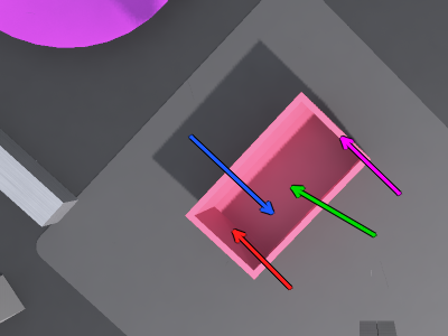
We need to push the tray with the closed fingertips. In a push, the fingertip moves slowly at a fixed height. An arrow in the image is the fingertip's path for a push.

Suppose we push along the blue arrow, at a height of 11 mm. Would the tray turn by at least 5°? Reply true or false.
true
